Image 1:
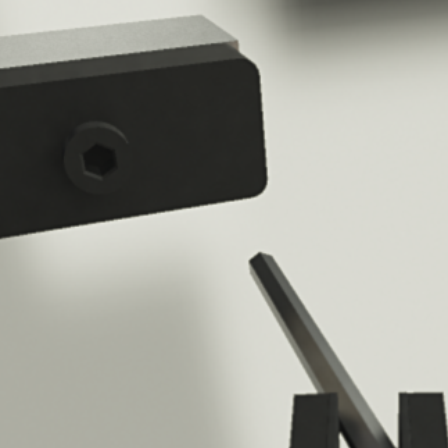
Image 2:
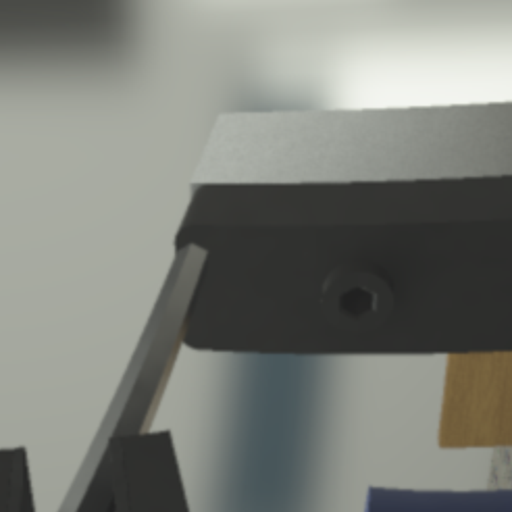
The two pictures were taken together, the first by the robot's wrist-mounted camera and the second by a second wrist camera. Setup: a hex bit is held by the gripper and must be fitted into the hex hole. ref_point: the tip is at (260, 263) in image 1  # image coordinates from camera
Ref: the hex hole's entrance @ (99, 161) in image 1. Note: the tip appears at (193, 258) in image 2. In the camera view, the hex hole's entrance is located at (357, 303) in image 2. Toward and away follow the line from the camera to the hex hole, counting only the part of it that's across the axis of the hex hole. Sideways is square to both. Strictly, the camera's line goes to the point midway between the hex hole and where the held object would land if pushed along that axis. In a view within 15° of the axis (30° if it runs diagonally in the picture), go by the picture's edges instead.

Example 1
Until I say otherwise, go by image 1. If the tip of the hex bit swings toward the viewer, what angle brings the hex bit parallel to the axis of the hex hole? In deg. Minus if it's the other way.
-1.0
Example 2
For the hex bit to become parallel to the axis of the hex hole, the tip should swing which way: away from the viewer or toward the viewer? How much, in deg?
Away, 1.0 degrees
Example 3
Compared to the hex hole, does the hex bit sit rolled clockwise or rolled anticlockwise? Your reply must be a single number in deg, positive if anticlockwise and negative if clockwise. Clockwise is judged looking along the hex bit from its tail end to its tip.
+2.0
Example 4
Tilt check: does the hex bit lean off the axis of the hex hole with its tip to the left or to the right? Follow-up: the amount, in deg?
Right, 1.1 degrees
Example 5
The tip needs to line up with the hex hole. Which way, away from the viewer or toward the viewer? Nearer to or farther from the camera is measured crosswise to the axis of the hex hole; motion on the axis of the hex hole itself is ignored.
Toward
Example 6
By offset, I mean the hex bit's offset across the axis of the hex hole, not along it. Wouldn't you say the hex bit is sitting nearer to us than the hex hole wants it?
No
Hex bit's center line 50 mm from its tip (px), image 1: (340, 396)
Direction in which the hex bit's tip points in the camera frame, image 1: [-0.28, -0.51, 0.81]
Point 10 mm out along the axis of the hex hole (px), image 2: (356, 334)
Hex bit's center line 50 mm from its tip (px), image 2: (109, 463)
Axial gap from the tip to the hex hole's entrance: 18 mm
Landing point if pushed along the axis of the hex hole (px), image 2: (211, 208)
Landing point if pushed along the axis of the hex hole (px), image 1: (239, 232)
